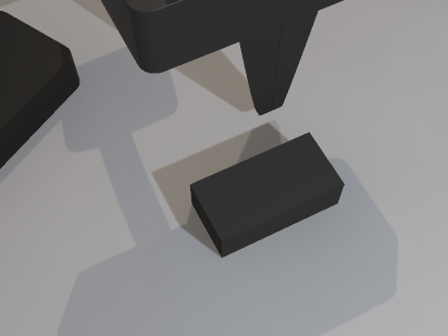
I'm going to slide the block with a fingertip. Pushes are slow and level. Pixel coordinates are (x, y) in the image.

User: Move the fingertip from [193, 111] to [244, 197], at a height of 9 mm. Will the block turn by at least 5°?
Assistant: Yes.

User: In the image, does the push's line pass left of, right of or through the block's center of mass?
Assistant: Left of it

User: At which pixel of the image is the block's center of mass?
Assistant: [266, 194]

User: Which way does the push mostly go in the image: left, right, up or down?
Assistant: down
